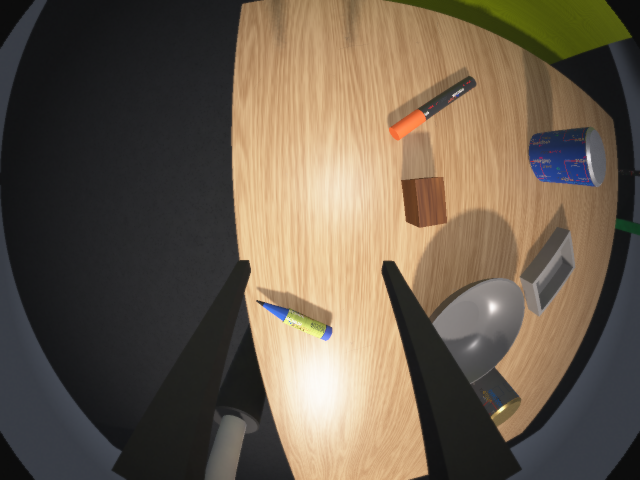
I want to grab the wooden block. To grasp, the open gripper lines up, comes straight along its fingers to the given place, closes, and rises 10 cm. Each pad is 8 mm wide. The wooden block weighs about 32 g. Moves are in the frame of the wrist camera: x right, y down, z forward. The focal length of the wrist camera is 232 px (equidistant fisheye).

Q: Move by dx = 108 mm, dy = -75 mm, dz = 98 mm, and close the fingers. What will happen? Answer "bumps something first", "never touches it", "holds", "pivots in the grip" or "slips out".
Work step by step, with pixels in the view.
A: Open fingertips: [398, 174] and [453, 179]
Their height above the table: 25 mm
Way in: clear.
The fingers overlap it by 14 mm from their tips.
Width at the pads: 32 mm
Once gripped, the pads press on it head-on.
Weight: about 32 g
Center of mass: [423, 200]
The pads can hold that.
Answer: holds
